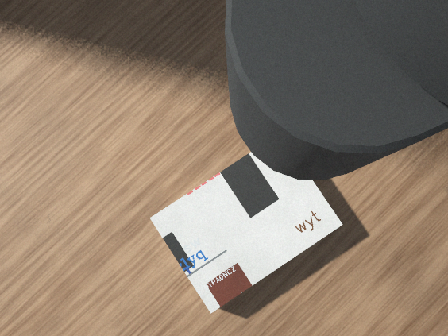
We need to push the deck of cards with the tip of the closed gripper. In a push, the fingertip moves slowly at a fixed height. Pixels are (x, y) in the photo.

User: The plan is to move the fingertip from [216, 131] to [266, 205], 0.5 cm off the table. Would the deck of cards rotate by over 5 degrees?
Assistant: Yes
